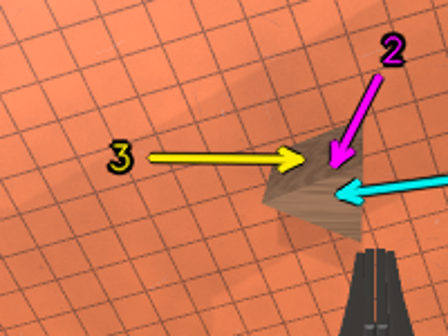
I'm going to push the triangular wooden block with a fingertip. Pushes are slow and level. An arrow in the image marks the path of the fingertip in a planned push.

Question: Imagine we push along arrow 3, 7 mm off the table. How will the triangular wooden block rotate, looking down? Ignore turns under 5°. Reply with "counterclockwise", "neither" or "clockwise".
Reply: neither

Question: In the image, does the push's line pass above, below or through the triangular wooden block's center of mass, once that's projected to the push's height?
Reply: Through it

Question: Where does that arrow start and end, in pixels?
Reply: From (151, 157) to (299, 159)
